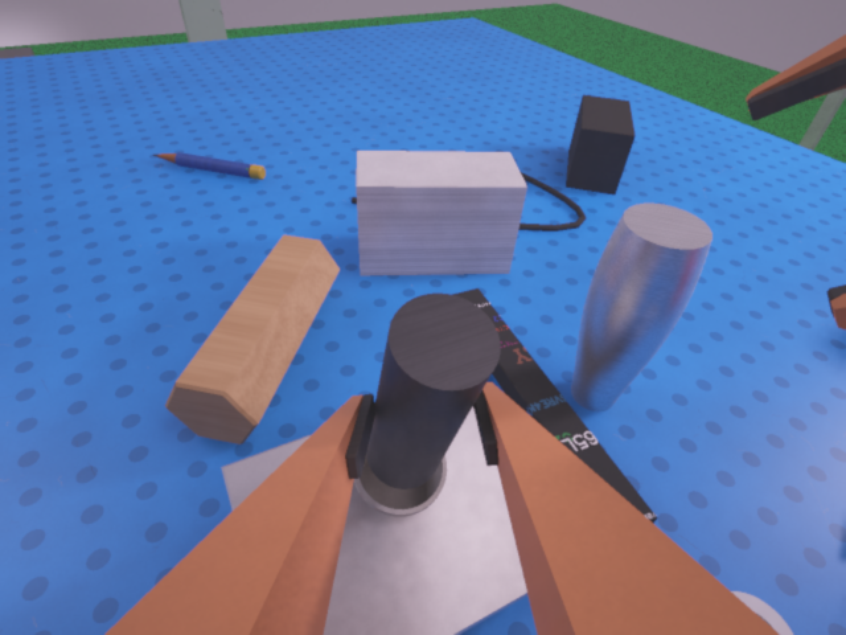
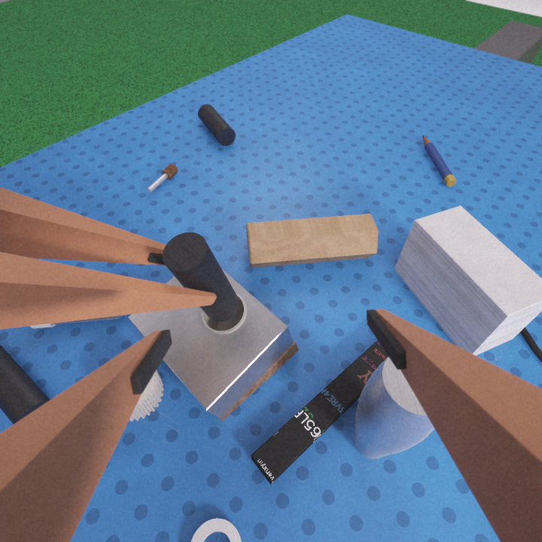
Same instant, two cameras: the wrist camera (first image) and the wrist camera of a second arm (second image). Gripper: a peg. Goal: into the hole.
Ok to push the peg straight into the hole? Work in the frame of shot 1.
Yes. It's lined up and straight, so push it straight in.
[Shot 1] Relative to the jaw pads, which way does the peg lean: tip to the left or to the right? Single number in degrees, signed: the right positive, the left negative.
-14
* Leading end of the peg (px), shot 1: [403, 451]
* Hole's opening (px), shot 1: [400, 464]
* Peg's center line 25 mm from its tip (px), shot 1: [415, 418]
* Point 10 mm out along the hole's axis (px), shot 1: [404, 454]
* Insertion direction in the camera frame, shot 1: [-0.16, 0.56, 0.81]
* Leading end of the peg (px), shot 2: [222, 305]
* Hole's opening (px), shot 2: [223, 311]
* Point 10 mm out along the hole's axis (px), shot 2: [219, 305]
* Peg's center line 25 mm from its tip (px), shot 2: [209, 287]
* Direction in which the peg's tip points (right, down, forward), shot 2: [0.17, 0.48, 0.86]
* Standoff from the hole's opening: 8.2 mm
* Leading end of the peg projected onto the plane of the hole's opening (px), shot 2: [225, 310]
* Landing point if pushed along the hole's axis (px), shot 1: [400, 460]
